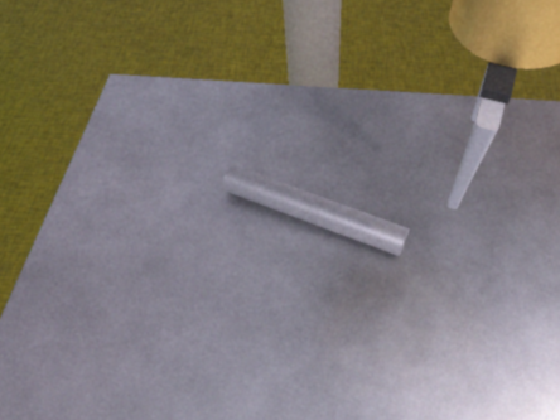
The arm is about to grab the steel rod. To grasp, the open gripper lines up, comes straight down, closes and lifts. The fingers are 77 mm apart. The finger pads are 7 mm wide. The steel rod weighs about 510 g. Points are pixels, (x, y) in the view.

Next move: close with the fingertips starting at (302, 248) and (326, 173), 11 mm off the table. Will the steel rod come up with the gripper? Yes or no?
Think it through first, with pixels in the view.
Way in: clear.
The fingers overlap it by 12 mm from their tips.
Width at the pads: 23 mm
Once gripped, the pads press on it about 10° from head-on.
Weight: about 510 g
Center of mass: (313, 209), 1 mm horizontally from the middle of where it's gripped
The pads can hold that.
Answer: Yes
